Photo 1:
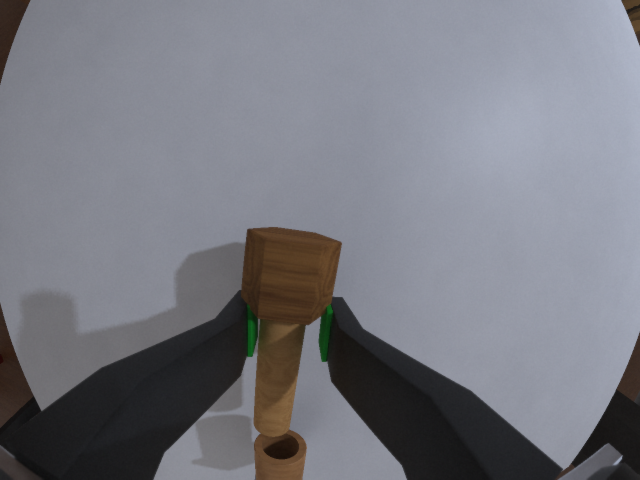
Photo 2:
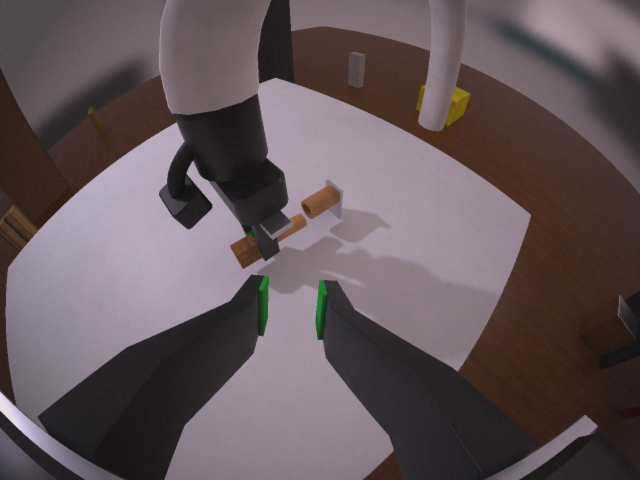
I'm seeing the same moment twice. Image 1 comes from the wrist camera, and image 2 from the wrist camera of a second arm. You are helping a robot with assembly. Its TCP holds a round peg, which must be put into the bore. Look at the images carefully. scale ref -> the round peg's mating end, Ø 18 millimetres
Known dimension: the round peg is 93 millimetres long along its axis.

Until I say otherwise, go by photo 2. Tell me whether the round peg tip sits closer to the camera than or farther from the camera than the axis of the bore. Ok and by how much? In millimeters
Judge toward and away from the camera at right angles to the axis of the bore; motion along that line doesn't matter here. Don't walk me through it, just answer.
farther, 2 mm

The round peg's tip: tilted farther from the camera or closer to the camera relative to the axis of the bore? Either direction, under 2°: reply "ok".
ok

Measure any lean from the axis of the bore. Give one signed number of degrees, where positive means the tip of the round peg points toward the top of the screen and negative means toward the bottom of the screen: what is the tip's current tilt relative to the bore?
-2.9

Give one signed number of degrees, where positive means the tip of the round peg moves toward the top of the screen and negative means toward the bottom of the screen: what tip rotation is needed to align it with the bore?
2.9
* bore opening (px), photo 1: (280, 445)
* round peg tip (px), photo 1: (271, 423)
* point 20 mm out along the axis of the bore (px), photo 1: (281, 419)
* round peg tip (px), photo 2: (302, 219)
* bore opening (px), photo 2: (307, 210)
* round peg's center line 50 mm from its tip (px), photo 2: (268, 239)
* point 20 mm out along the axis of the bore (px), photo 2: (293, 218)
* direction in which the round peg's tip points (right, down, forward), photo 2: [0.80, -0.49, 0.34]
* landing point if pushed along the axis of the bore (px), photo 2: (309, 215)
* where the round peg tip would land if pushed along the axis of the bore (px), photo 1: (271, 436)

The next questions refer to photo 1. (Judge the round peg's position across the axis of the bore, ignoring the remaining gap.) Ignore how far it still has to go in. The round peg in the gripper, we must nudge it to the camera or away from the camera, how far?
To the camera, 6 mm.

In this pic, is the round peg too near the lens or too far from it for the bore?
Too far

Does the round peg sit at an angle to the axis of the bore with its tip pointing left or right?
left

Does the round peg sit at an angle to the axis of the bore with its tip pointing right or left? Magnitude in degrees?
left, 2.6°
